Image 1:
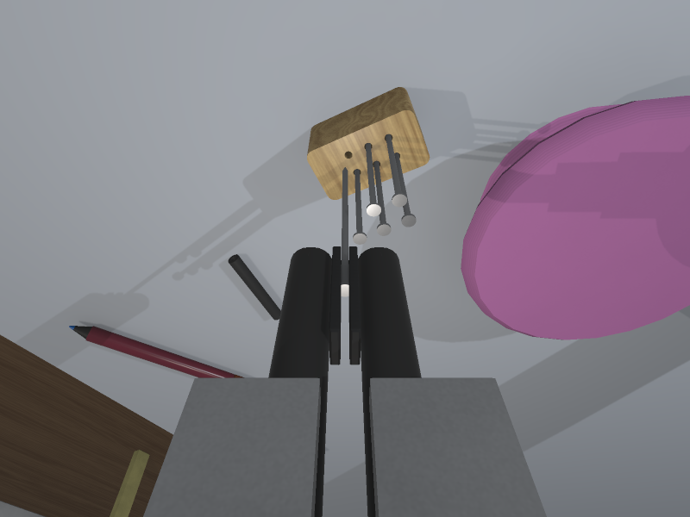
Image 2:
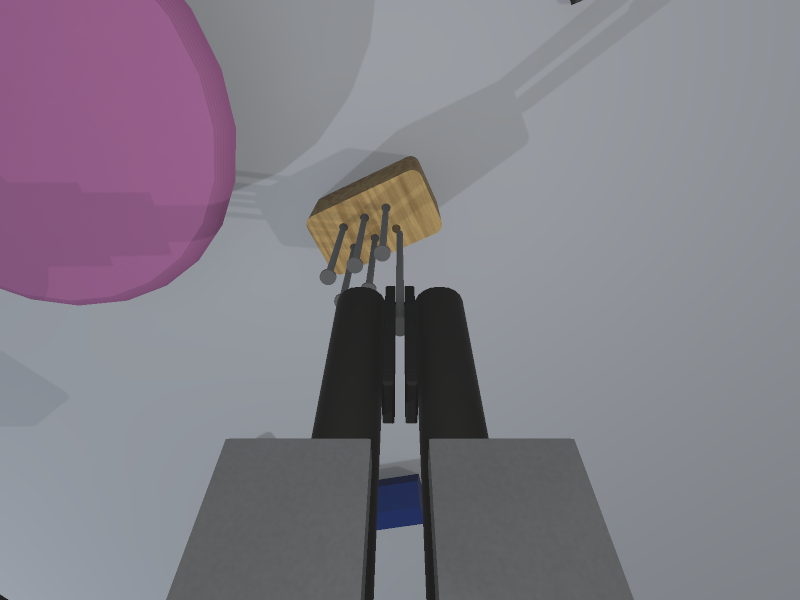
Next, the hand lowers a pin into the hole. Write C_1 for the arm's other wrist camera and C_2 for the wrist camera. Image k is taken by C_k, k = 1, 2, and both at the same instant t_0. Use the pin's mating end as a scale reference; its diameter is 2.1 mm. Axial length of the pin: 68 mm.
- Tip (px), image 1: (345, 167)
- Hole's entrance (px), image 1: (348, 155)
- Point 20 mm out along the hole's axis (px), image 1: (348, 180)
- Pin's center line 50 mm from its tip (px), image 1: (345, 248)
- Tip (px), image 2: (399, 230)
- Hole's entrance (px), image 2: (396, 228)
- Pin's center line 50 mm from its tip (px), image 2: (399, 293)
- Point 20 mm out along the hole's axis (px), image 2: (395, 248)
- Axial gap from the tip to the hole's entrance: 7 mm
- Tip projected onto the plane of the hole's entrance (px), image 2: (399, 224)
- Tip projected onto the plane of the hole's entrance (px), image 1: (345, 158)

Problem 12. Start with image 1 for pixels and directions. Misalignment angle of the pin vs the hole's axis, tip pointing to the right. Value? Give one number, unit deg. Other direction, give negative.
0.0

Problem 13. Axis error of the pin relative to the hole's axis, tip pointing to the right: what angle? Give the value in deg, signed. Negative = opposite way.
0.0

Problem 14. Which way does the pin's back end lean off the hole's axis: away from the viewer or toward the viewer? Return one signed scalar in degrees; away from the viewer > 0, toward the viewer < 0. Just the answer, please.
0.0

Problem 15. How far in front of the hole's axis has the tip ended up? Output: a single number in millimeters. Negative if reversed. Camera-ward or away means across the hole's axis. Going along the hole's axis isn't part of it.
-2

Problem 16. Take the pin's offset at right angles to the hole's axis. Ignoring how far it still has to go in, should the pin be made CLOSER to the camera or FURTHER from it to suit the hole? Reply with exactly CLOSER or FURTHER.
CLOSER

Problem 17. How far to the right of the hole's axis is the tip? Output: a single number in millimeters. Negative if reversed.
-1

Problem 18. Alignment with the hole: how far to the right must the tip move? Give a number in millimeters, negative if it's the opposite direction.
+1

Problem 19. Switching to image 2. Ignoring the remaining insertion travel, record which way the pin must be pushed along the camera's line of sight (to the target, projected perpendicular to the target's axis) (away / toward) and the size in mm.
Away, 2 mm
